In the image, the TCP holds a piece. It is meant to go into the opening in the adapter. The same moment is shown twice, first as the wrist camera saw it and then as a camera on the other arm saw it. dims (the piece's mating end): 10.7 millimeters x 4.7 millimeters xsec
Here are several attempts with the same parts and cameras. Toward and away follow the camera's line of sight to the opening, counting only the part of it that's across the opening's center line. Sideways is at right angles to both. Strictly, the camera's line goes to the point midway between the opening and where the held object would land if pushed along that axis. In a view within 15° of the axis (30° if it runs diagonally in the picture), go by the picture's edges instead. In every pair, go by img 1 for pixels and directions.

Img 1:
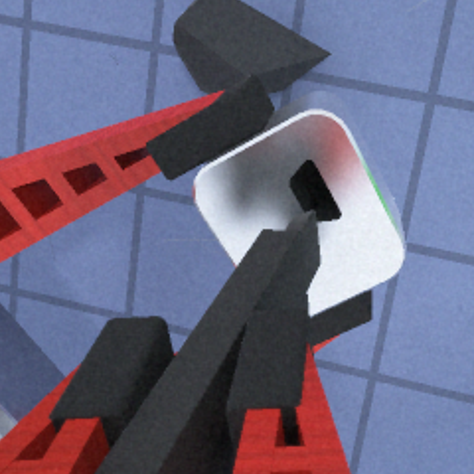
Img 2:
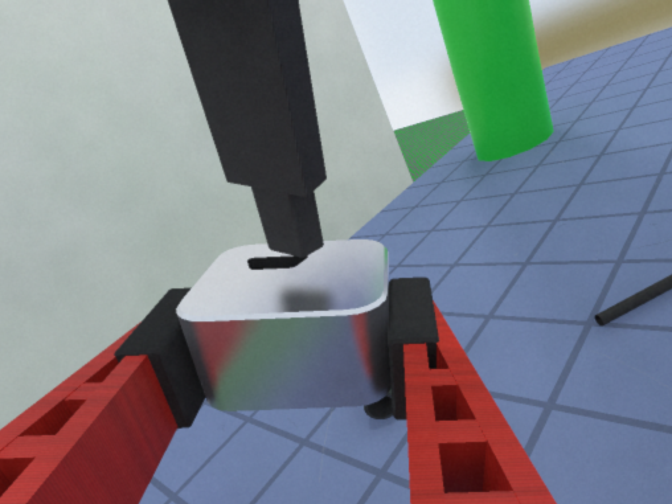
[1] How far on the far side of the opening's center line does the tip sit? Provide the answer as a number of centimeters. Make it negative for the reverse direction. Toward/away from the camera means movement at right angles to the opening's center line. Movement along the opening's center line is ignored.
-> 0.6

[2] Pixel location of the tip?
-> (306, 236)

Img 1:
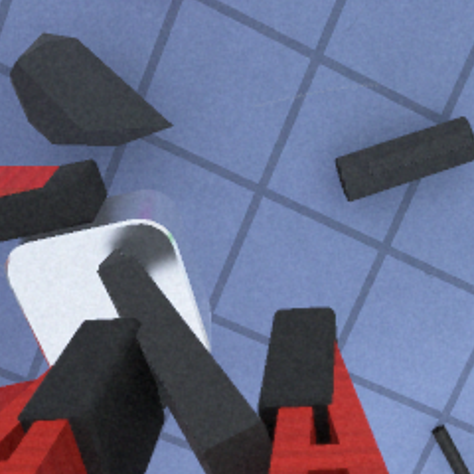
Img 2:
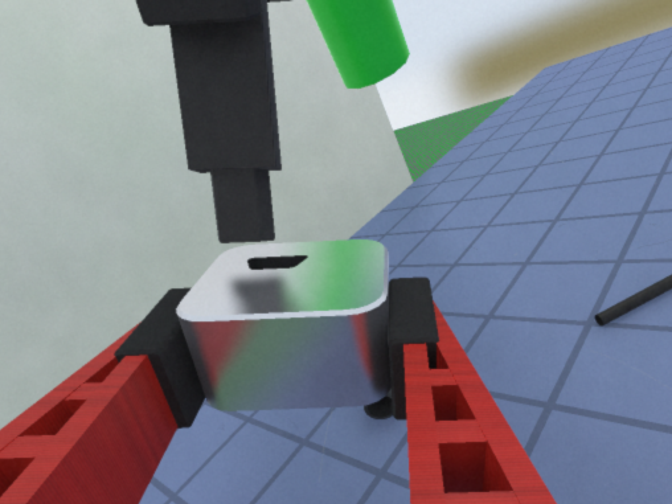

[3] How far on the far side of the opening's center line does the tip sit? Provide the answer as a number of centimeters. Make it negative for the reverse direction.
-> -0.4

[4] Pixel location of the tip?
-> (118, 278)

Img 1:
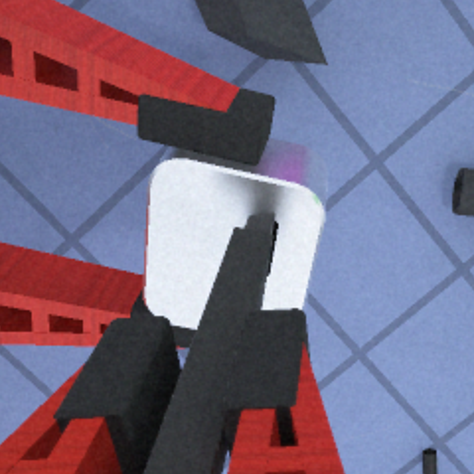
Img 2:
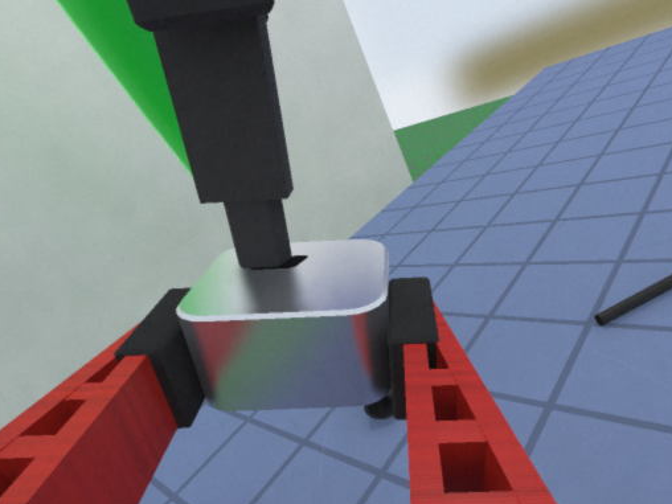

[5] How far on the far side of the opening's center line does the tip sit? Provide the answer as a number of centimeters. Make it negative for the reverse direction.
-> -0.2

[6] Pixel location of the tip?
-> (258, 235)
